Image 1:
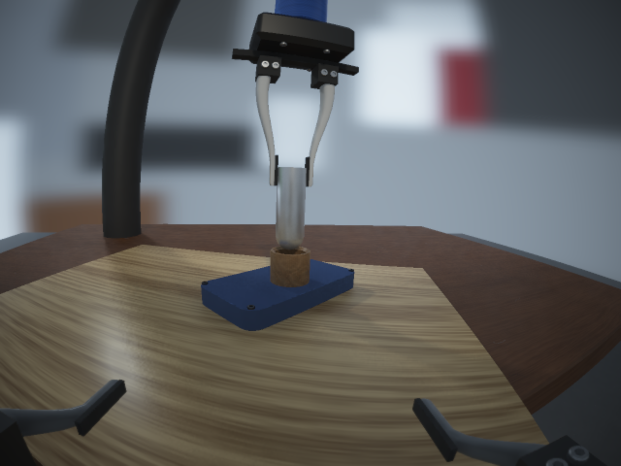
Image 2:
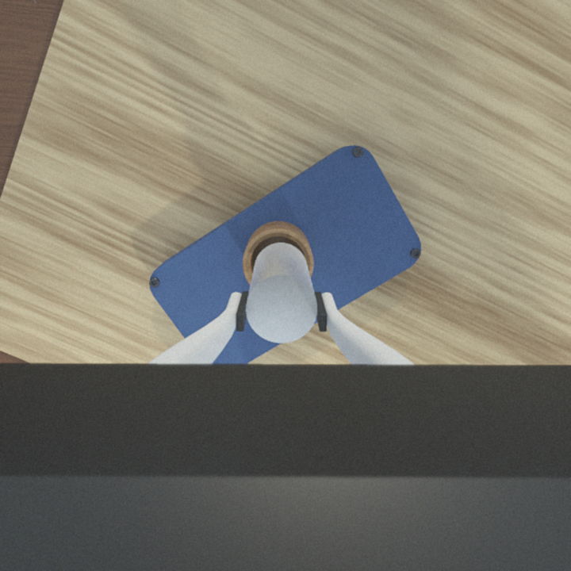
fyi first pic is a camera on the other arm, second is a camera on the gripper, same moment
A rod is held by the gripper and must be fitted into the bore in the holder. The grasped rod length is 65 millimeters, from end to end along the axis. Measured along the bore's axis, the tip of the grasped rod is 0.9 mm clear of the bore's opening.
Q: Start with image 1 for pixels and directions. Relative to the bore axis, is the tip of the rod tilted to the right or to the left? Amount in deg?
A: right, 0.3°

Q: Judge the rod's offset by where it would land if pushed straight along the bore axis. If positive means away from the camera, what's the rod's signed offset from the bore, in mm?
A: -1.2 mm

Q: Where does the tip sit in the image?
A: (289, 249)

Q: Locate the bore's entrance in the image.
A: (290, 250)

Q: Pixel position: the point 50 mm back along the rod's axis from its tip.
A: (291, 186)

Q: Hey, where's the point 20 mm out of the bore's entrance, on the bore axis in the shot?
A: (291, 225)

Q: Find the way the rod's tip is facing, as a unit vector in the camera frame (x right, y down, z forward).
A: [-0.04, 0.98, 0.17]

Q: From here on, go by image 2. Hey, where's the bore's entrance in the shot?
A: (278, 264)

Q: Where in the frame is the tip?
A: (280, 263)

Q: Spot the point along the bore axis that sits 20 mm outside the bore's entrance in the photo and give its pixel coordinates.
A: (277, 275)

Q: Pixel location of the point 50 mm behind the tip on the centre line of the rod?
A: (281, 295)

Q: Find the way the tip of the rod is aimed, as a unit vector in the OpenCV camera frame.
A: [-0.01, -0.26, 0.96]

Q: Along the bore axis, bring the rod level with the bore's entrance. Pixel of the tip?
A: (280, 262)

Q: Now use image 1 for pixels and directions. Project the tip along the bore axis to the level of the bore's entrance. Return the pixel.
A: (289, 250)

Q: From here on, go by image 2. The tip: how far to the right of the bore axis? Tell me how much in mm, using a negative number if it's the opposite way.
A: +1.2
